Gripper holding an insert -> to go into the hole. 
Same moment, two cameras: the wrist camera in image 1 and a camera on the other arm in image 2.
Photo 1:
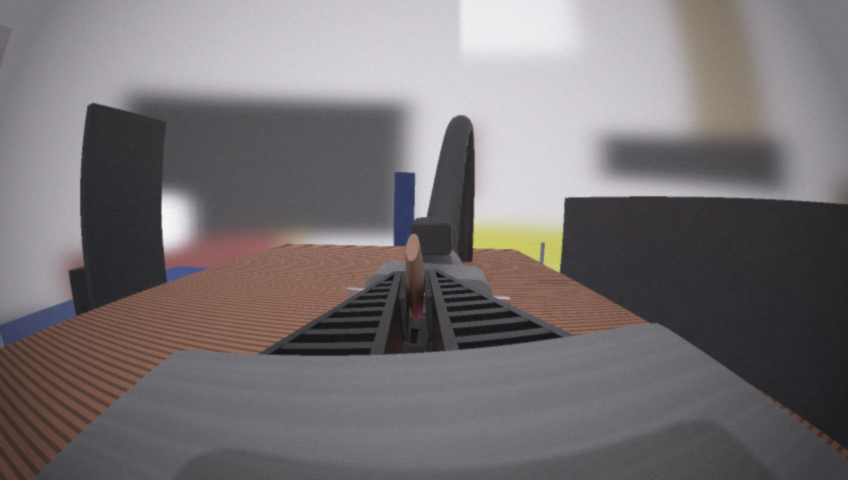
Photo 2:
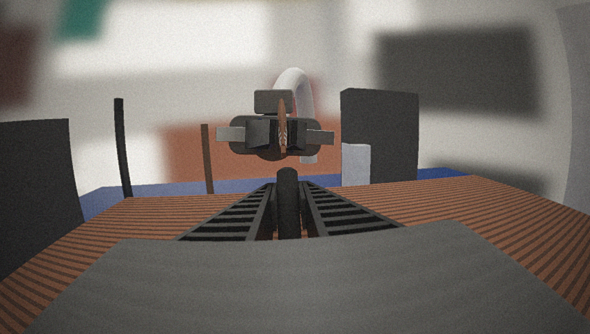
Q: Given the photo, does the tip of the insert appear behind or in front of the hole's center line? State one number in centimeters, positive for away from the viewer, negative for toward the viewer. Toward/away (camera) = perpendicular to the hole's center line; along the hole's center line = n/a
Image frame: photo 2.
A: -0.57
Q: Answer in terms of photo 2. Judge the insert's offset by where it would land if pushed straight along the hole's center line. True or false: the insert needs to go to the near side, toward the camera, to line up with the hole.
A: False
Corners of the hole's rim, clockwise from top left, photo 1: (410, 328), (418, 329), (416, 343), (408, 343)
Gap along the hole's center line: 1.16 cm
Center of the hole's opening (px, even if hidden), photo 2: (288, 176)
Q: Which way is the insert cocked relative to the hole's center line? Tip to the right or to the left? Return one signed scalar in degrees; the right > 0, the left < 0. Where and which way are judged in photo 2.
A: 1
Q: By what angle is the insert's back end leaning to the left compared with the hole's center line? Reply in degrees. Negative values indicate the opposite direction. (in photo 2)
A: 1
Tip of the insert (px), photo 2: (283, 155)
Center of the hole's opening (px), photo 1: (413, 336)
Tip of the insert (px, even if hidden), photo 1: (418, 313)
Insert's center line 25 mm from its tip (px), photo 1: (415, 286)
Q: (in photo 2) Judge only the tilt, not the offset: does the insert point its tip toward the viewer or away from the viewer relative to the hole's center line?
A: Toward
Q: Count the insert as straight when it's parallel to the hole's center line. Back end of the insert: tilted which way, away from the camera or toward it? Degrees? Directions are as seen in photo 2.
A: Away from the camera, 6°
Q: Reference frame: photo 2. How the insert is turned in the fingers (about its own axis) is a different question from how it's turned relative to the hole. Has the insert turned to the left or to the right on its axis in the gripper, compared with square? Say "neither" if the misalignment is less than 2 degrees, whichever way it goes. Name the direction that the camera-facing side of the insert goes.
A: Left
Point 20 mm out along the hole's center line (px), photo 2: (287, 149)
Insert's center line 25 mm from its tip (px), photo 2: (282, 127)
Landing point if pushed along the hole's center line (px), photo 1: (419, 325)
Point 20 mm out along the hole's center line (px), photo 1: (411, 314)
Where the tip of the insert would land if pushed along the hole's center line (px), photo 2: (284, 172)
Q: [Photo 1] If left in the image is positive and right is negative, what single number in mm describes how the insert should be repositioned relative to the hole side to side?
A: +3.3 mm
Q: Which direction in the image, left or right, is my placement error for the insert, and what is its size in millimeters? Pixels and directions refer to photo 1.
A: Right, 3.3 mm
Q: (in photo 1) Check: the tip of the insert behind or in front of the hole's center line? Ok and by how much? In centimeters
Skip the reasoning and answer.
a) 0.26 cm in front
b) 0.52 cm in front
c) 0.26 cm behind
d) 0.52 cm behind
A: d
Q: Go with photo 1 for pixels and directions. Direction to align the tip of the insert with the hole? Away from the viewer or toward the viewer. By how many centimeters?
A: 0.52 cm toward
